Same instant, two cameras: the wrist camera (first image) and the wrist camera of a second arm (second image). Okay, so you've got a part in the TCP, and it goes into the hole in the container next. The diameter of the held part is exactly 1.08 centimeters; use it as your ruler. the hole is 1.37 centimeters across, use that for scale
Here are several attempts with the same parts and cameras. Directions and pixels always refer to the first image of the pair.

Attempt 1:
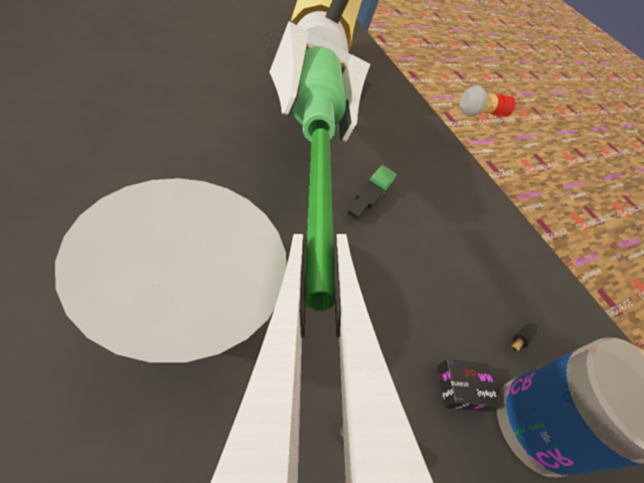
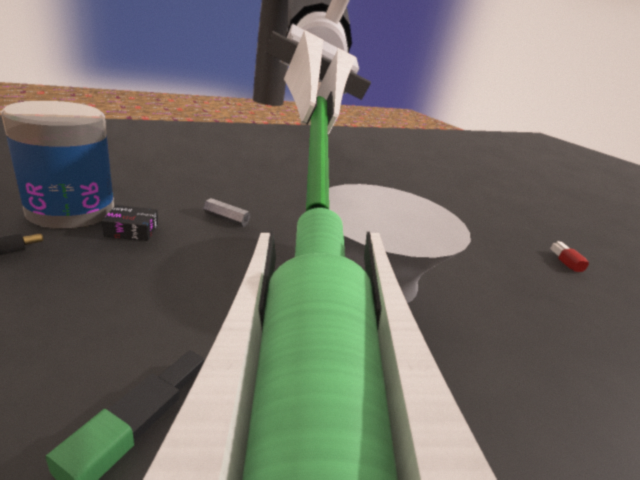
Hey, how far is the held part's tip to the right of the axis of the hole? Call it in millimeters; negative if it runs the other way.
1

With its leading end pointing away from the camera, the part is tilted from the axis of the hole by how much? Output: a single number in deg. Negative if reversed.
0

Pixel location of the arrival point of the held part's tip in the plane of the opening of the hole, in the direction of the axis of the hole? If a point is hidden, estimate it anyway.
(320, 130)

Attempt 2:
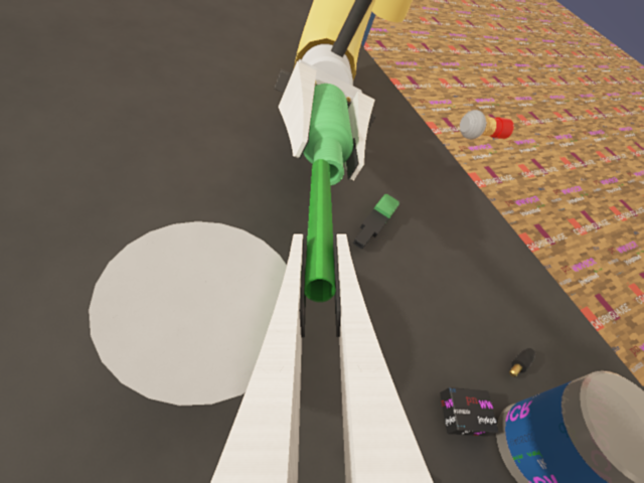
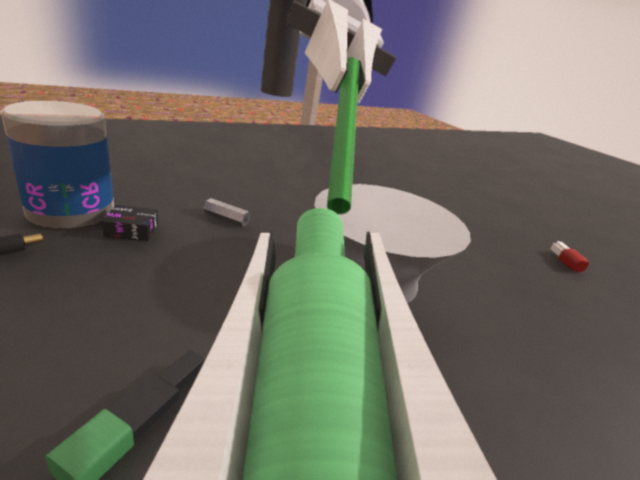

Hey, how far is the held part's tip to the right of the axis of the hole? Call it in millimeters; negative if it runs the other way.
-5

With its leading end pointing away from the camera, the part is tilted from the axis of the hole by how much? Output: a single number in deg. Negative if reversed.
11

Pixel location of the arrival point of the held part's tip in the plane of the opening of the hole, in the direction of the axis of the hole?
(320, 161)

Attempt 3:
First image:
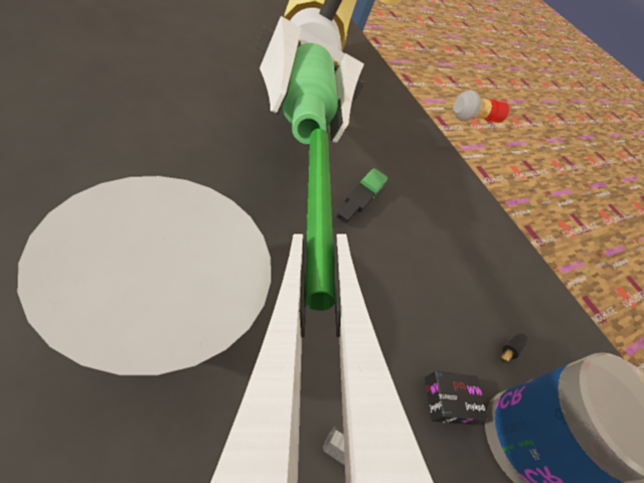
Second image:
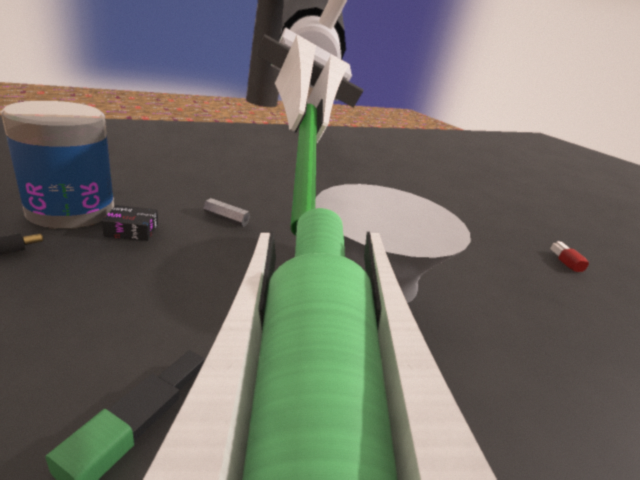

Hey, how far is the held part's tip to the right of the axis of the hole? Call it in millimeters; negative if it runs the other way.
6

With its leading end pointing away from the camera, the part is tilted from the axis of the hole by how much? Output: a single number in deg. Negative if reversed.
0

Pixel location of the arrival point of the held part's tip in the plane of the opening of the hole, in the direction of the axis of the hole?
(319, 137)

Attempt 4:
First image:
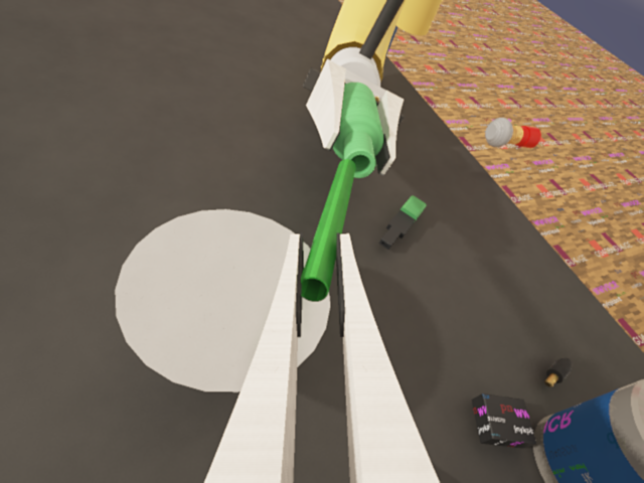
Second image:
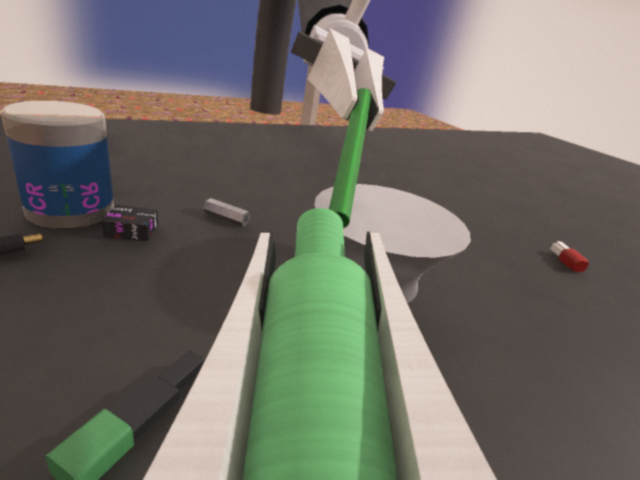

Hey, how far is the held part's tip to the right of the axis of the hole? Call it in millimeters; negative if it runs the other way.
-8

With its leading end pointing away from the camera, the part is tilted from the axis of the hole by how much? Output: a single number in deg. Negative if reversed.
9

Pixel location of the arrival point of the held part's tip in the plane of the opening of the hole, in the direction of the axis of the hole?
(346, 162)
